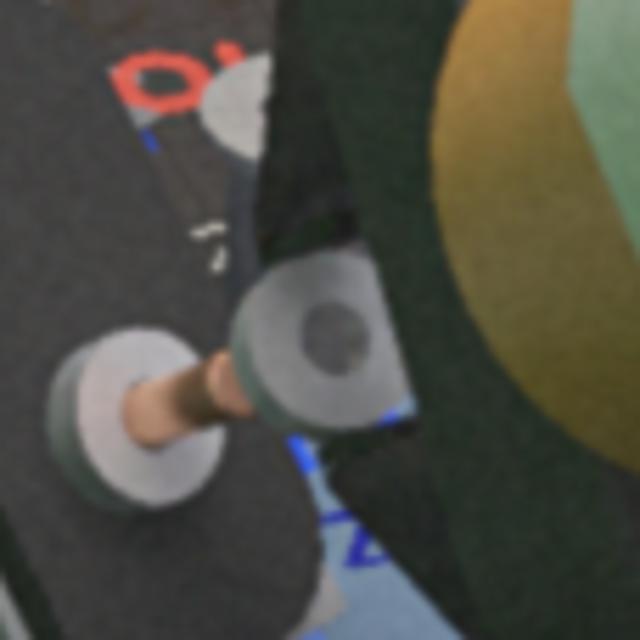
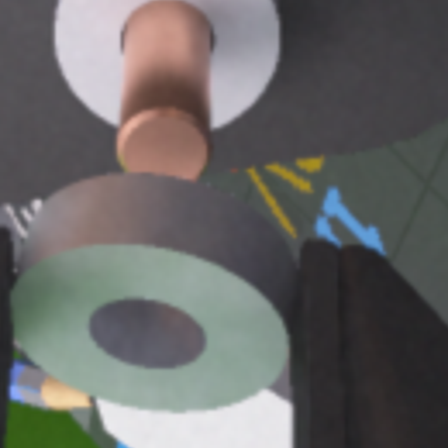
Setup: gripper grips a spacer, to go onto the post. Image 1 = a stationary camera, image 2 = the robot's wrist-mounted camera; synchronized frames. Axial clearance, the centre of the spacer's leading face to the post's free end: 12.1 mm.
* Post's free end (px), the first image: [240, 383]
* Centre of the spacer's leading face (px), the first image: [315, 355]
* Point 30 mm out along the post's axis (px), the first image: [431, 314]
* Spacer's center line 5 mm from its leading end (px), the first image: [333, 340]
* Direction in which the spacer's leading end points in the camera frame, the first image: [-0.39, 0.40, 0.83]
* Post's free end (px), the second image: [164, 152]
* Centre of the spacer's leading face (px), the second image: [161, 262]
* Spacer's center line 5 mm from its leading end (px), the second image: [148, 327]
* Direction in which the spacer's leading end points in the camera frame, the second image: [0.14, -0.82, 0.55]
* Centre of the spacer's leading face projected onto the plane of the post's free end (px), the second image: [164, 152]
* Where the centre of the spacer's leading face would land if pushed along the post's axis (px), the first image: [240, 382]

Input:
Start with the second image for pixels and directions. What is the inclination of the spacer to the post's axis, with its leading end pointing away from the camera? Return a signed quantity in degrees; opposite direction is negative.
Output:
-14

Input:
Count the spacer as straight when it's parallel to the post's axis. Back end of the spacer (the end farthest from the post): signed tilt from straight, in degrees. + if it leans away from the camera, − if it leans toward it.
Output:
14°

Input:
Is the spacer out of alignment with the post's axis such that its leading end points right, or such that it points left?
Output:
Right

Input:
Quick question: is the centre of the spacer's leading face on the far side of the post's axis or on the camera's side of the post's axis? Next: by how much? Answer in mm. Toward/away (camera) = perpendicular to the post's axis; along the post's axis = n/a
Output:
0.0 mm
